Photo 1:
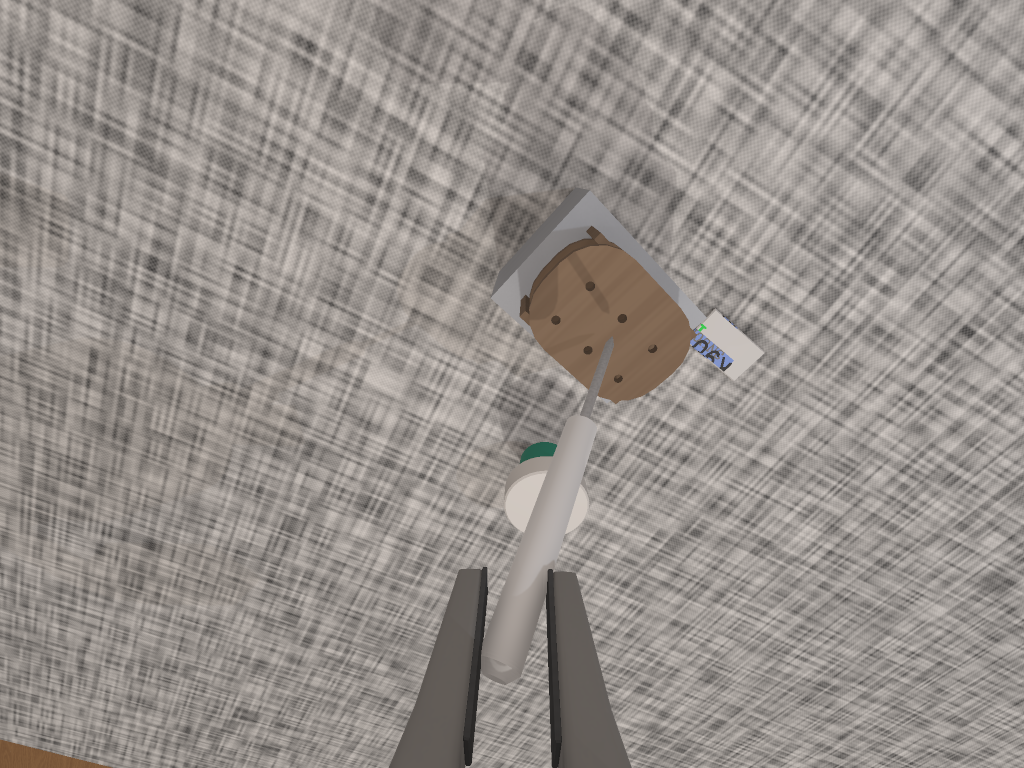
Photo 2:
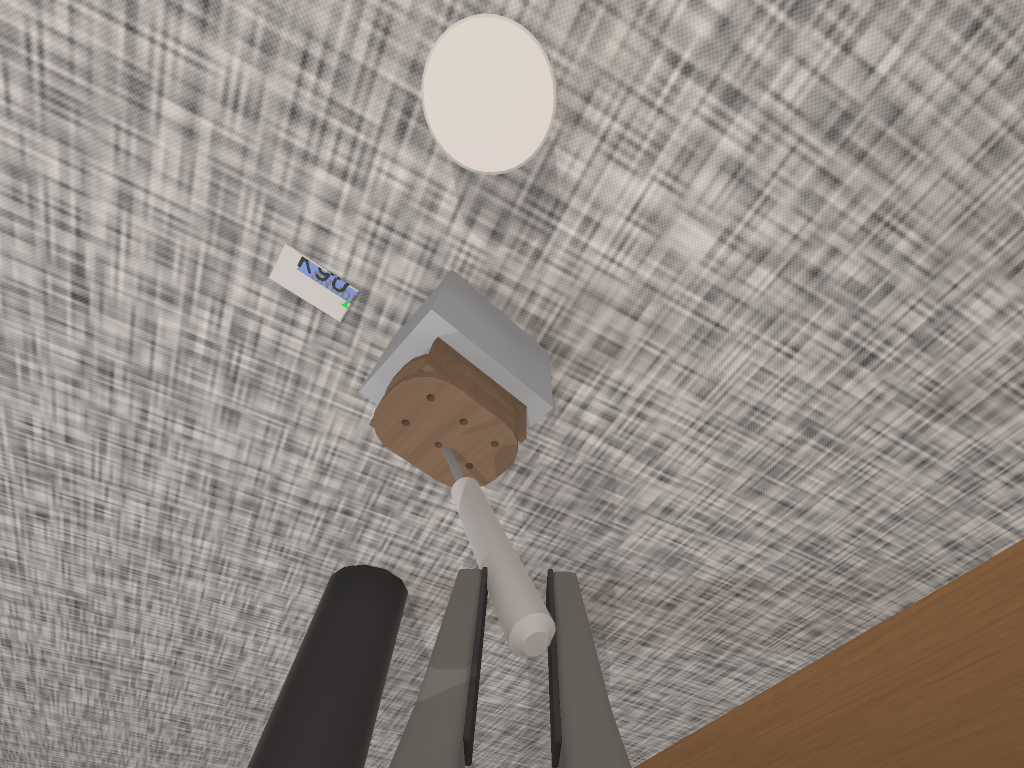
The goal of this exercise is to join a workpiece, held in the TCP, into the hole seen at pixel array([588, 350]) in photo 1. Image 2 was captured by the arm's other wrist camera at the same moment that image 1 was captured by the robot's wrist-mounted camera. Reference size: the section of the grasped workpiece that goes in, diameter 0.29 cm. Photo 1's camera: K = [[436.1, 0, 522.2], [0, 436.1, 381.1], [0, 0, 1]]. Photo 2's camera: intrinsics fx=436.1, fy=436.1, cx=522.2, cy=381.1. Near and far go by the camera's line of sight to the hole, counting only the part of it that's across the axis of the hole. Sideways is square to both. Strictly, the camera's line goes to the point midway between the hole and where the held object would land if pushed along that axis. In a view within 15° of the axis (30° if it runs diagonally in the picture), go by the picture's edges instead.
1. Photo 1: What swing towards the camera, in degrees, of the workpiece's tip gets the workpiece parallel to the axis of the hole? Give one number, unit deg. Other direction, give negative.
-10
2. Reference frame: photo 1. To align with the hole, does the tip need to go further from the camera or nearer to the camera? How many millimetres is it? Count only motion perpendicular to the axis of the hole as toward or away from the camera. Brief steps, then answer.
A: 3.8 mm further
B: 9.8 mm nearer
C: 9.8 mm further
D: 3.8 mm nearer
Photo 1: tip at (612, 336), hole at (588, 350)
Photo 2: tip at (445, 446), hole at (463, 421)
Let g be the gap along the axis, d the offset away from photo 1's camera, and s the offset to the right in photo 1
s ≈ 9.4 mm
In photo 1 it looks -1.7 mm out along the axis: 0.38 g + 0.92 d - 0.07 s = -1.7
In photo 2 it looks 10.9 mm out along the axis: 0.6 g - 0.62 d + 0.5 s = 10.9
Solving: g = 6.4 mm, d = -3.8 mm
So: A
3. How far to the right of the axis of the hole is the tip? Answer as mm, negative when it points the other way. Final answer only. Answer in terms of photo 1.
9.4
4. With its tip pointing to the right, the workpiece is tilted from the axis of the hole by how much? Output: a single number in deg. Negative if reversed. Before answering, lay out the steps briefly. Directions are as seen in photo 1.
Tip at (612, 336)
50 mm back along its center line: (573, 451)
If it were straight, that would be at (648, 407)
The difference has a component of 88.3 px to the left
At about 4.06 px/mm, that's 88.3 / 4.06 = 21.7 mm
Its back end leans asin(21.7 / 50) = 26° that way, so its tip points to the right
So: 26
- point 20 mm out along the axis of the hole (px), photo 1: (595, 373)
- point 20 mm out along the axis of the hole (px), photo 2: (456, 455)
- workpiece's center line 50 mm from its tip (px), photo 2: (471, 503)
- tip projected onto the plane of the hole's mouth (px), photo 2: (447, 436)
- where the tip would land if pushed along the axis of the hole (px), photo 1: (609, 330)
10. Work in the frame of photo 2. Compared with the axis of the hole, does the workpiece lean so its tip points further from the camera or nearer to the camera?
further
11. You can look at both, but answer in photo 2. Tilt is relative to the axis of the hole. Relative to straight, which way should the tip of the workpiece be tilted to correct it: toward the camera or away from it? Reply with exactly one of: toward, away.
toward
